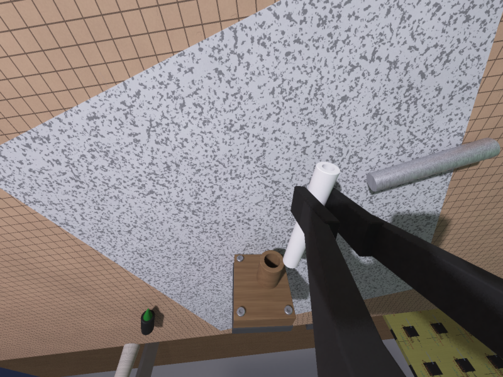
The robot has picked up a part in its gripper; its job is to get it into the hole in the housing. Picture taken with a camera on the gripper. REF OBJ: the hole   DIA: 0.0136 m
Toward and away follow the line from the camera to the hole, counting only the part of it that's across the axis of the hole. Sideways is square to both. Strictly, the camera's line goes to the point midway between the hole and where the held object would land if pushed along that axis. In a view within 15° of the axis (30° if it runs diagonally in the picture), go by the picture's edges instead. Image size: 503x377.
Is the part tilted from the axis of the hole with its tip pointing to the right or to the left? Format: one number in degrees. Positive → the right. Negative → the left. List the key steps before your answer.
Tip at [290, 261]
50 mm back along its center line: [307, 218]
If it were straight, that would be at [306, 218]
The difference has a component of 1.6 px to the right
At about 1.59 px/mm, that's 1.6 / 1.59 = 1.0 mm
Its rear end leans asin(1.0 / 50) = 1° that way, so its tip points to the left
So: -1

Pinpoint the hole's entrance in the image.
[272, 260]

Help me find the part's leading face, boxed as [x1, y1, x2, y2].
[282, 254, 298, 268]

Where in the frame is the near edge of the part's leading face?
[288, 267]

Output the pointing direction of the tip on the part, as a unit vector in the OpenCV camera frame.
[-0.10, 0.79, 0.61]

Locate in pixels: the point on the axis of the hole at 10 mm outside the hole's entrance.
[274, 253]

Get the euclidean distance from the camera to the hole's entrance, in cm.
17.7 cm

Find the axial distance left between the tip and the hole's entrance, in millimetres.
6.2 mm

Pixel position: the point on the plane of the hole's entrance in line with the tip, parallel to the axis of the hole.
[289, 265]
